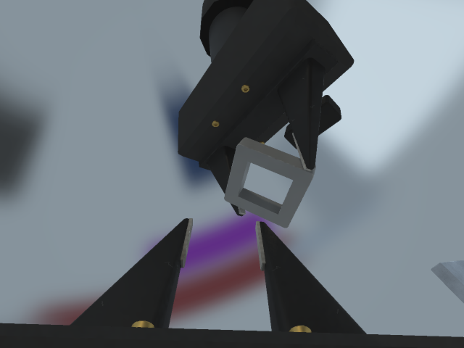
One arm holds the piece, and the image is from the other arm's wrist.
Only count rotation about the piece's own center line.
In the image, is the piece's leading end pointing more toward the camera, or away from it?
Toward
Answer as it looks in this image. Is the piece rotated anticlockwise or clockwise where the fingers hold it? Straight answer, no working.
Anticlockwise
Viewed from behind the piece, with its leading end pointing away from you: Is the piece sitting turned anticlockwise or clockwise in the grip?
Clockwise
